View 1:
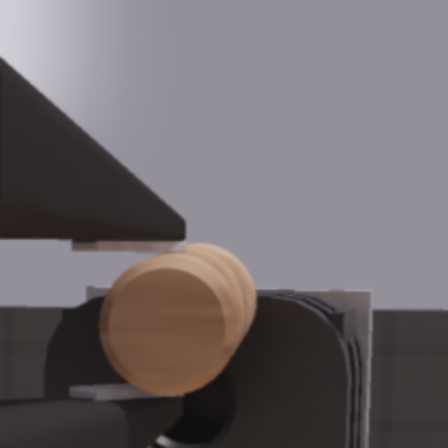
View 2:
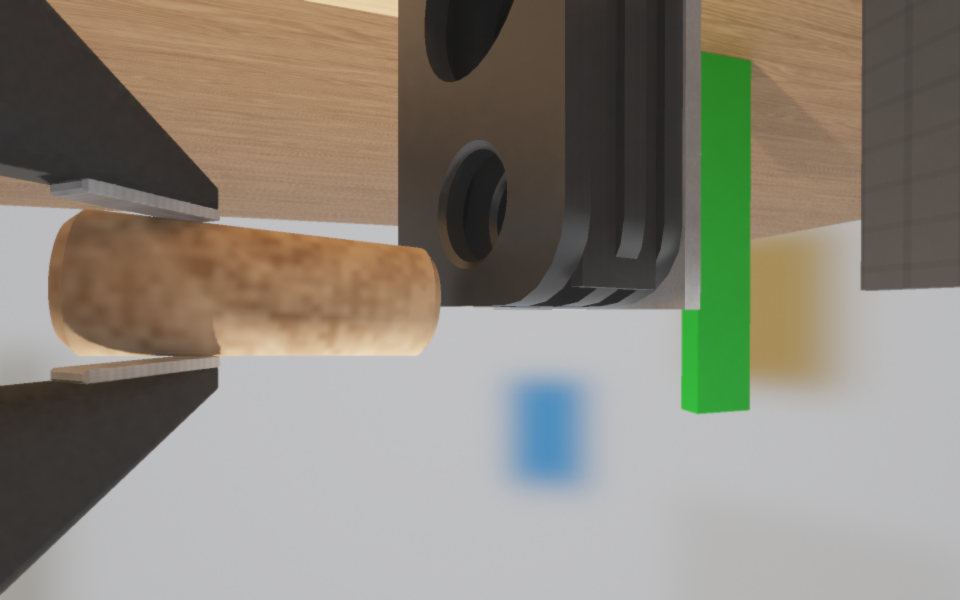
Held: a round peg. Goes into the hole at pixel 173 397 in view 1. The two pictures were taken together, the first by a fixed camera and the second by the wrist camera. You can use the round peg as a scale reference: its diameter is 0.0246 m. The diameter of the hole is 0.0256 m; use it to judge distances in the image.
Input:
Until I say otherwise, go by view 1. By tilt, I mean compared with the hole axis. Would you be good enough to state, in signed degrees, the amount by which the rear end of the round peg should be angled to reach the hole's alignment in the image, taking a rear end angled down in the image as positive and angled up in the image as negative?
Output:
-3°

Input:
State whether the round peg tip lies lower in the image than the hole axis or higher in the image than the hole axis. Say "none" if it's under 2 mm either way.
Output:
higher

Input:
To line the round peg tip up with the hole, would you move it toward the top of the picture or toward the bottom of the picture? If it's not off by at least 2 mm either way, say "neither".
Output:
down

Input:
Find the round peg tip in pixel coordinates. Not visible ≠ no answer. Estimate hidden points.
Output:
(199, 300)

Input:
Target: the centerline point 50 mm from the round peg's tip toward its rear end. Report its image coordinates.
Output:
(174, 320)

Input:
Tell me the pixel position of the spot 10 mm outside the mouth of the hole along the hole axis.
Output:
(163, 401)

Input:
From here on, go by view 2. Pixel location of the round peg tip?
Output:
(423, 302)

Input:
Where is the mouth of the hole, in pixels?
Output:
(468, 205)

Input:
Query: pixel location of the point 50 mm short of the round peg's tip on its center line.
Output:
(159, 287)

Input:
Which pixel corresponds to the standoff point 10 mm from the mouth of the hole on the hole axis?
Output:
(429, 199)

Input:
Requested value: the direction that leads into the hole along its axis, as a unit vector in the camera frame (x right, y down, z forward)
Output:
[0.82, 0.00, 0.57]

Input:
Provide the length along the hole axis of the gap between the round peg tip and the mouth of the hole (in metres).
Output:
0.0077 m

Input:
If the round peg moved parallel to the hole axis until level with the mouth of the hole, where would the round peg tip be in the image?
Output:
(452, 302)

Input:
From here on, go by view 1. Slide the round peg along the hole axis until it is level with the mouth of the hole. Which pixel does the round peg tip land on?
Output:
(206, 299)
